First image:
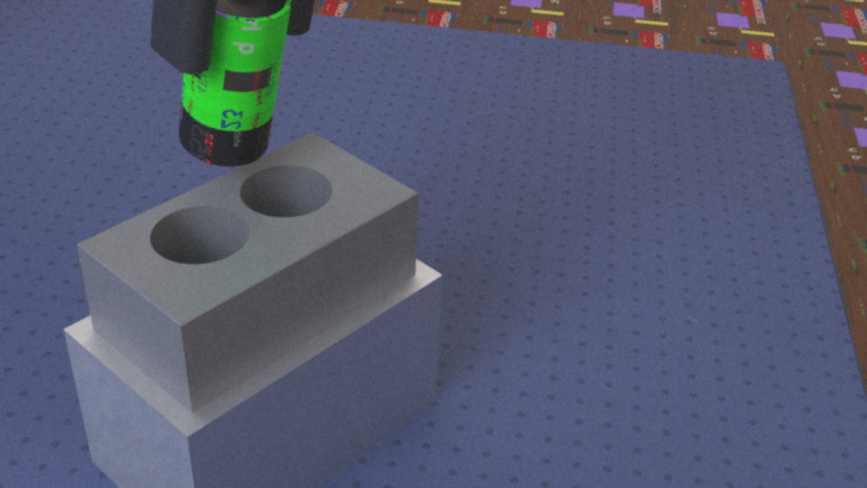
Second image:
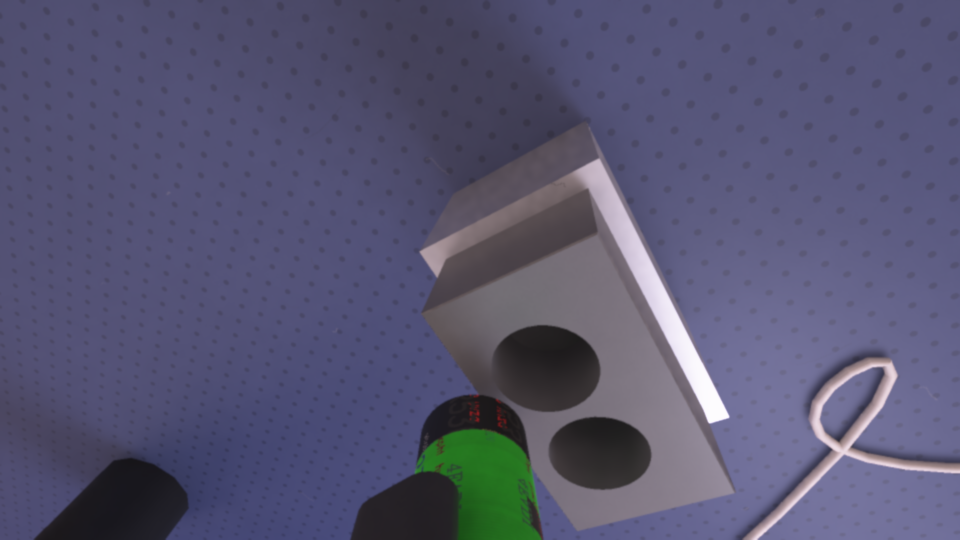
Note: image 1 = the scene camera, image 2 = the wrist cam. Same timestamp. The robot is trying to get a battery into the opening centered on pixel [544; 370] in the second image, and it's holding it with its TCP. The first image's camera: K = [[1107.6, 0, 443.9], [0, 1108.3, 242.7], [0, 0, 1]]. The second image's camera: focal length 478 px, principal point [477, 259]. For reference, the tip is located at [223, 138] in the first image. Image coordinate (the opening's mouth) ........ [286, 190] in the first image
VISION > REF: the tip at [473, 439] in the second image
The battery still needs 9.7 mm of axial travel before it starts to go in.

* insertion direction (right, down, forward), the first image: [-0.05, 0.80, 0.60]
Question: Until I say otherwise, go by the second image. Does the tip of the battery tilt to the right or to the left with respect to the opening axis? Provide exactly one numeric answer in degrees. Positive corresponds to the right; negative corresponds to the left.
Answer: -8
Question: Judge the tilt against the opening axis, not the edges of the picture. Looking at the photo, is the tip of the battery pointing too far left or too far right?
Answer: It's pointing too far left.
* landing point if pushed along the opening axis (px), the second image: [478, 411]
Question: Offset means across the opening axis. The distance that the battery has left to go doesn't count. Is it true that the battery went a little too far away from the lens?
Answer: Yes
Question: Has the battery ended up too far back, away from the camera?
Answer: Yes
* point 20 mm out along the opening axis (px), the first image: [283, 131]
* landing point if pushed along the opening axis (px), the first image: [226, 166]
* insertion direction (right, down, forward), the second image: [0.14, -0.43, 0.89]
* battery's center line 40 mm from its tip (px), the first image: [238, 24]
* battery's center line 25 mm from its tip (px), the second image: [473, 522]
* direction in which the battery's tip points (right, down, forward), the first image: [-0.23, 0.71, 0.67]
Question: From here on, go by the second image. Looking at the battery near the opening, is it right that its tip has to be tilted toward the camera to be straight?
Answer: Yes
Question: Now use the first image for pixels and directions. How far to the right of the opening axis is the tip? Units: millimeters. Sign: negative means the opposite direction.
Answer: -17.0
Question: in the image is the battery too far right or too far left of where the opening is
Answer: too far left
